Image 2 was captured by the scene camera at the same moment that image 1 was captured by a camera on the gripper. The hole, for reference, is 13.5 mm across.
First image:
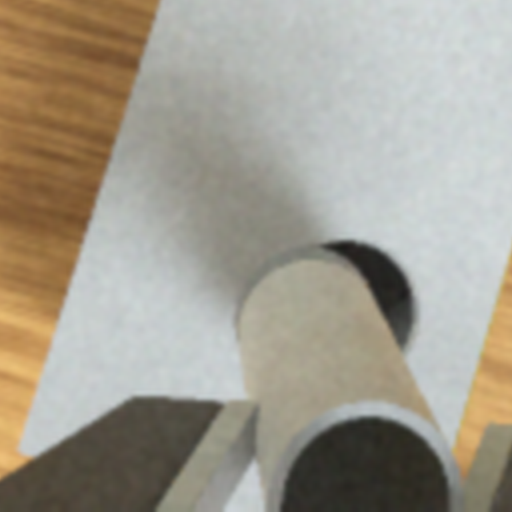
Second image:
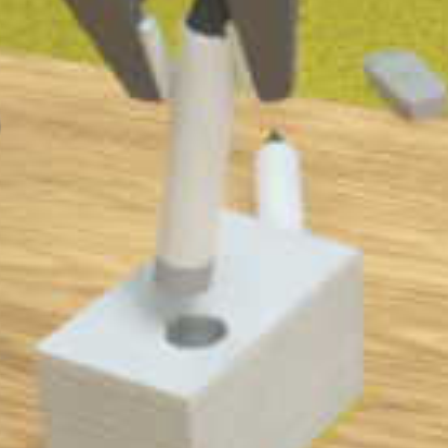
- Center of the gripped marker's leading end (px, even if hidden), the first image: (303, 316)
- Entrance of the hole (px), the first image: (345, 312)
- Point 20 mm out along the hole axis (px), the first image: (327, 354)
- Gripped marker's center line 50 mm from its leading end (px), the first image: (346, 446)
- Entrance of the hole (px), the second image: (195, 330)
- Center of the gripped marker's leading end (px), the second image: (182, 283)
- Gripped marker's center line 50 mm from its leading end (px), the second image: (204, 88)
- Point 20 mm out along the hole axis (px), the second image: (190, 253)
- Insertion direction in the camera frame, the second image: [-0.05, 0.90, 0.44]
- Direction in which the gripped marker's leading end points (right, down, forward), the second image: [-0.21, 0.87, 0.44]
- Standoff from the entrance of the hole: 10.8 mm
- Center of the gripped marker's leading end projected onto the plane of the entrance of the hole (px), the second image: (184, 324)
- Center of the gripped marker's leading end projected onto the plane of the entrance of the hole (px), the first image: (314, 295)
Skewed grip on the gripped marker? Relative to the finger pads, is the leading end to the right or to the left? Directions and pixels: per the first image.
Left
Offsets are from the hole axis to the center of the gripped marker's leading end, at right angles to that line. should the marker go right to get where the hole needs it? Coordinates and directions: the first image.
yes
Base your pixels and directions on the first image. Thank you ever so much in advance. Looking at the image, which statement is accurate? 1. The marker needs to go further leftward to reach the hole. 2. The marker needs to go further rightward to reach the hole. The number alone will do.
2
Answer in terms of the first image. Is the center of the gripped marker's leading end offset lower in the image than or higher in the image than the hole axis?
Higher
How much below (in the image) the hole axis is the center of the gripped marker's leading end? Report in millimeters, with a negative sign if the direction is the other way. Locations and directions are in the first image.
-1.6
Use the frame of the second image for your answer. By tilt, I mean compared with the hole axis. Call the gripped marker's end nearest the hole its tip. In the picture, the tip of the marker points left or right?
left
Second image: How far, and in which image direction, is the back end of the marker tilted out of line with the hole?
9° to the right
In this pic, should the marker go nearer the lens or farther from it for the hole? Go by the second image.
Nearer
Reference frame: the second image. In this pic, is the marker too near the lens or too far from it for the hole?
Too far
